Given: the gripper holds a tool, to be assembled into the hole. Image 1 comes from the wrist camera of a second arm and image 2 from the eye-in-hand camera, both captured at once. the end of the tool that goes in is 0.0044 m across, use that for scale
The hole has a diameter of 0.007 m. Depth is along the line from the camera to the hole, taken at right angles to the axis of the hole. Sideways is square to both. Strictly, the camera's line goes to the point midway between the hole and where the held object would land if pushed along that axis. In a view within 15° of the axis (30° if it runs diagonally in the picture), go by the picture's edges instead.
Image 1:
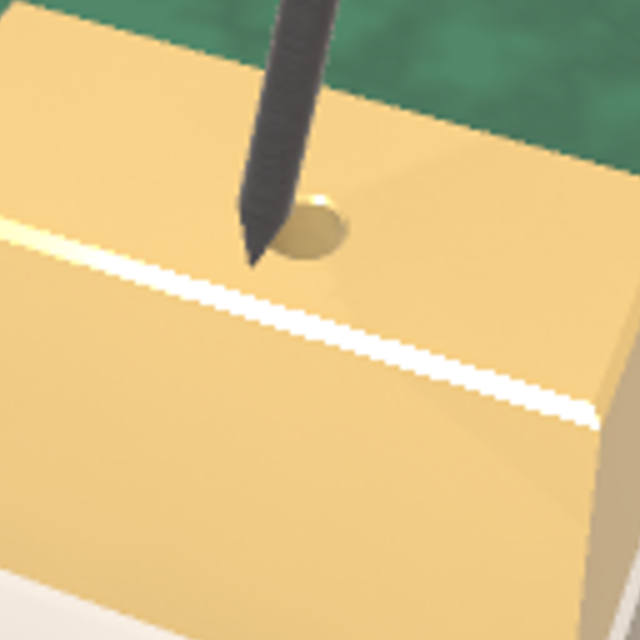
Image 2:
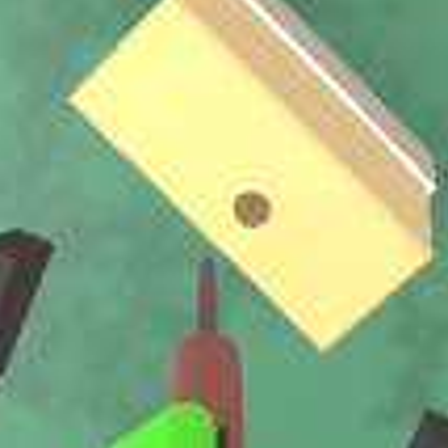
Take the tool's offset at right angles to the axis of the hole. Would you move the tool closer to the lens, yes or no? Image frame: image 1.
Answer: No
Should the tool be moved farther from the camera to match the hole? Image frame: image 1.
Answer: Yes
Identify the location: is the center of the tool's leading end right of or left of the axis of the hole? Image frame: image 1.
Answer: left
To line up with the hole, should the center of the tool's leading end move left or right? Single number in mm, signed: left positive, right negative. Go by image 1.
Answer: -4.4
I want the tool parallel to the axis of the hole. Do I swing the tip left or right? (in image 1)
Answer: right
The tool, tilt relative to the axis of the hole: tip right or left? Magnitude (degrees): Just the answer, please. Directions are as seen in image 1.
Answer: 9° left
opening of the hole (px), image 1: (304, 226)
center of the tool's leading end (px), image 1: (252, 263)
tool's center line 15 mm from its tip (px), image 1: (281, 129)
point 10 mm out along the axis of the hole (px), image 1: (304, 141)
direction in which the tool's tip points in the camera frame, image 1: [-0.18, 0.82, 0.54]
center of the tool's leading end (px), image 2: (207, 256)
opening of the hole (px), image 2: (252, 210)
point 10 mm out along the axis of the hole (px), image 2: (245, 226)
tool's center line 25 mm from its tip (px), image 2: (207, 315)
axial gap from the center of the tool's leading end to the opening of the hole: 5.6 mm
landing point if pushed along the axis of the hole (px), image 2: (212, 246)
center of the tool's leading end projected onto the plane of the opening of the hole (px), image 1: (252, 311)
